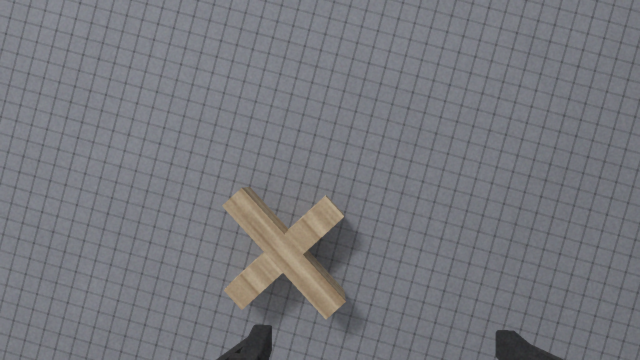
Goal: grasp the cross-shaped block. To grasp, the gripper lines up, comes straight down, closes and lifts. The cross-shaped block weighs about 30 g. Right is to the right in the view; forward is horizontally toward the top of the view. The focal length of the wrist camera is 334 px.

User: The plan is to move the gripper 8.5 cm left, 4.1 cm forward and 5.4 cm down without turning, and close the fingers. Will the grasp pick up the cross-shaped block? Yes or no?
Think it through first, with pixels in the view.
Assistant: Open fingertips: (148, 227) and (308, 229)
Their height above the table: 1.2 cm
Way in: a finger hits the cross-shaped block at (322, 224).
Answer: No
